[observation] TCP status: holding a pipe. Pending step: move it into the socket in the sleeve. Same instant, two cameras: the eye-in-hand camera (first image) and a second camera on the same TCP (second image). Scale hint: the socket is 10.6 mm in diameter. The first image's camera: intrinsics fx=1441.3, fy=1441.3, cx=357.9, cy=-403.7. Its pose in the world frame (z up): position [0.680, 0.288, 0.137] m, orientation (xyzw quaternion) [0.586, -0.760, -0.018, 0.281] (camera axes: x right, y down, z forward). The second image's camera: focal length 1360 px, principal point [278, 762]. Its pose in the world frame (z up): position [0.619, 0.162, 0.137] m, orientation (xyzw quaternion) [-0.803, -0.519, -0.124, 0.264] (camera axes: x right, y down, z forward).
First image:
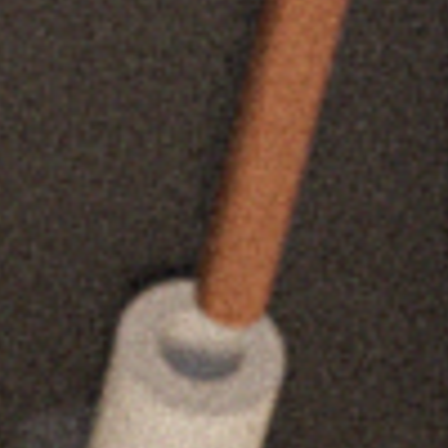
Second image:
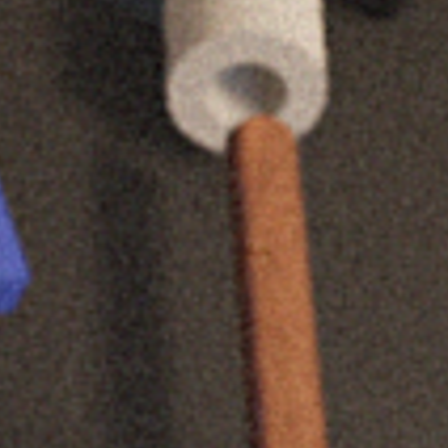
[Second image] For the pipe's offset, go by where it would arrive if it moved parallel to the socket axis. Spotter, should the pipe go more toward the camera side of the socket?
No

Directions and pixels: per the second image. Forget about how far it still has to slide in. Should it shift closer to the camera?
No
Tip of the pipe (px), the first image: [230, 298]
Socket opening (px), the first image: [201, 346]
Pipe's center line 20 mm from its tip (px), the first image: [266, 155]
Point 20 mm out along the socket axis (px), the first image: [240, 209]
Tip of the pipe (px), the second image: [260, 142]
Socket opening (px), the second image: [246, 95]
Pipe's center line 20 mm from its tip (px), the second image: [272, 280]
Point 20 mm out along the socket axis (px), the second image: [254, 225]
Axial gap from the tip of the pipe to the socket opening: 9.9 mm
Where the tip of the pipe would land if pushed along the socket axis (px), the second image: [256, 78]
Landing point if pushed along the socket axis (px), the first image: [210, 365]

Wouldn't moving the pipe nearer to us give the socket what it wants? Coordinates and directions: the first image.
No

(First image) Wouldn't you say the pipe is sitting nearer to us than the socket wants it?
Yes
